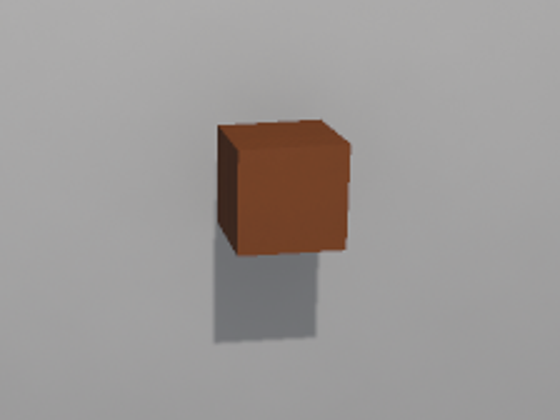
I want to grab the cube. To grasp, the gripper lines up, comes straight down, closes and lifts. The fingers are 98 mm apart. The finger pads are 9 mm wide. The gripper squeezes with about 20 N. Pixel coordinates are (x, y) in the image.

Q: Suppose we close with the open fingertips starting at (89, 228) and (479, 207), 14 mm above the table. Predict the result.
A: It's held firmly, and lifts cleanly.
